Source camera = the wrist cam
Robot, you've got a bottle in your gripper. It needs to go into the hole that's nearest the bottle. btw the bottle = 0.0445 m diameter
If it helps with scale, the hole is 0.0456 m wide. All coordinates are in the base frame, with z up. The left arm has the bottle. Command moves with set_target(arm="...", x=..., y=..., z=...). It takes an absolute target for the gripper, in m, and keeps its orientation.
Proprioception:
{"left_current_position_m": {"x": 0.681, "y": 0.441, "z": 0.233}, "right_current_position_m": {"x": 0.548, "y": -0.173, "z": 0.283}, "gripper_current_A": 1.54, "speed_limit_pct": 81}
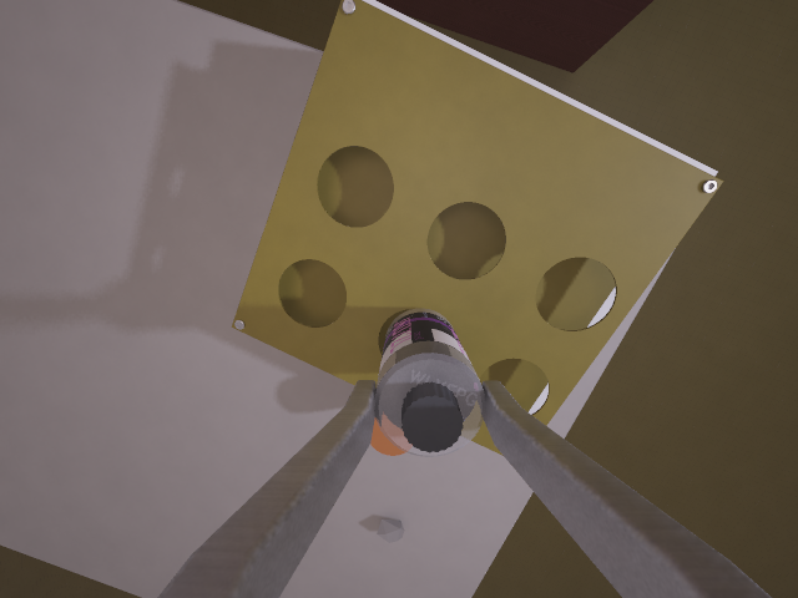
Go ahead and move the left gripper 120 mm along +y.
set_target(arm="left", x=0.681, y=0.561, z=0.233)
